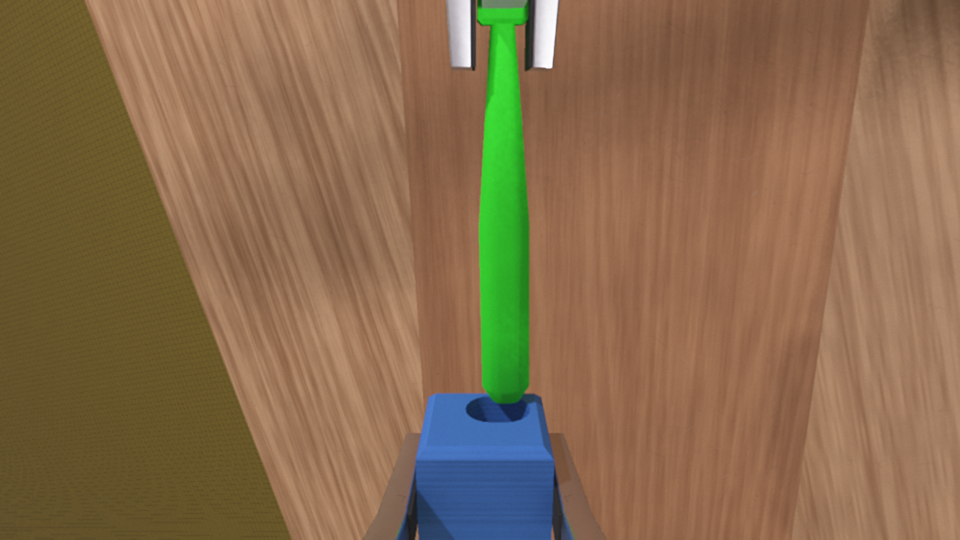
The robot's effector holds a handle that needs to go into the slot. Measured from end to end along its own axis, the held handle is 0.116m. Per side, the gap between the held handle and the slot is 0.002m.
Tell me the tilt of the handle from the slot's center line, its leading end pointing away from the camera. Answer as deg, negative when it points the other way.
0

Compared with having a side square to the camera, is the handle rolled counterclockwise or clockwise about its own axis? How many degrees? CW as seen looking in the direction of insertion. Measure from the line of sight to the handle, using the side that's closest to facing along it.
3 degrees counterclockwise

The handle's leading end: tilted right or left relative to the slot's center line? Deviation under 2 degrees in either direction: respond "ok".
ok

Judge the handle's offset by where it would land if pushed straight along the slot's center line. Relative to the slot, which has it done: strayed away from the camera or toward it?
away

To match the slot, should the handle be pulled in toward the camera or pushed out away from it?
Pulled in

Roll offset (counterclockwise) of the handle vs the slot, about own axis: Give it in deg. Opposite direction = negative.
+2
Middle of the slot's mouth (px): (497, 408)
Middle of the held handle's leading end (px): (505, 398)
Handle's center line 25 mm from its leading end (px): (505, 307)
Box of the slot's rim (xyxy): [465, 396, 529, 422]
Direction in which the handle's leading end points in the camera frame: [0.02, 0.97, 0.25]

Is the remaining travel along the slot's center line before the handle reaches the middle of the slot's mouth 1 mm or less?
Yes
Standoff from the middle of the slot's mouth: 0.2 mm
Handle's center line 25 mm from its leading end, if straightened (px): (506, 307)
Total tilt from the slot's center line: 1 degree
